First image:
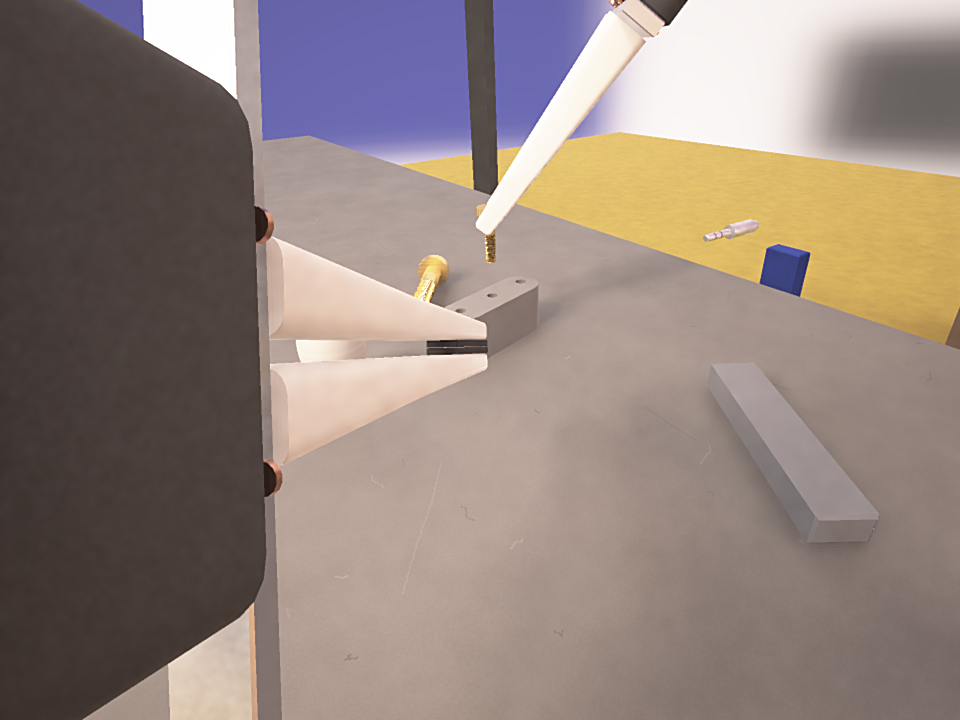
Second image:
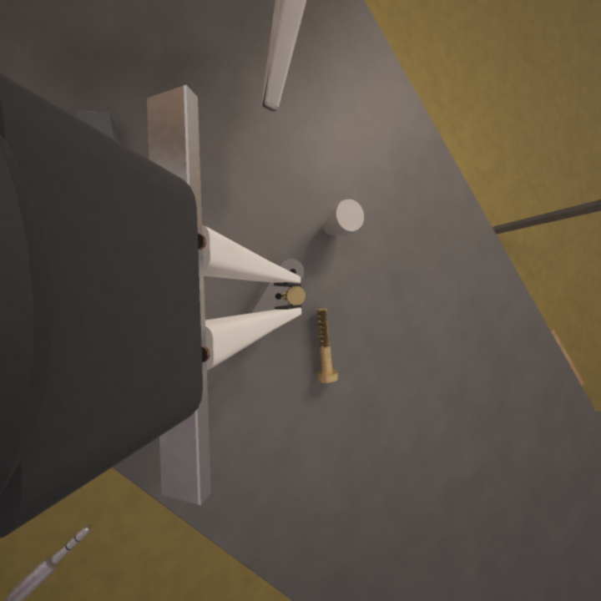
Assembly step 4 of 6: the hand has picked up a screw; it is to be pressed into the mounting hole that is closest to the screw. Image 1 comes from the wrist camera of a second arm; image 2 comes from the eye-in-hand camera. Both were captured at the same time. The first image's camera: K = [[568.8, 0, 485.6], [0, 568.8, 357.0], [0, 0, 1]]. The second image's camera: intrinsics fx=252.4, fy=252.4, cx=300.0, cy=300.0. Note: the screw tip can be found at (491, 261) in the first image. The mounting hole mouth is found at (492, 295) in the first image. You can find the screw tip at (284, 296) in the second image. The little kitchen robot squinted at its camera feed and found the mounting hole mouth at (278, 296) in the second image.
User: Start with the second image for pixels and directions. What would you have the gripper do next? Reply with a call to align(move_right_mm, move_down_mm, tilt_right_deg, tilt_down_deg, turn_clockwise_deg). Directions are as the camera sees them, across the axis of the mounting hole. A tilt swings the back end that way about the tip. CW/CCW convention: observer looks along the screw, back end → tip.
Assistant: align(0.0, 0.0, 0, 0, 0)
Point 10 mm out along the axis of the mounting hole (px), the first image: (491, 279)
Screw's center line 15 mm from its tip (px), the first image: (490, 235)
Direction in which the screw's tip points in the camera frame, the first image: [0.04, 0.87, 0.49]
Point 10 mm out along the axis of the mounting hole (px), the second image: (281, 296)
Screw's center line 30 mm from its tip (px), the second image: (295, 295)
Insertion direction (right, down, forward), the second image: [-0.33, -0.01, 0.94]
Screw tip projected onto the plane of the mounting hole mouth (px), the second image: (278, 296)
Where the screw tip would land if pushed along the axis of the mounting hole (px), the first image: (492, 295)
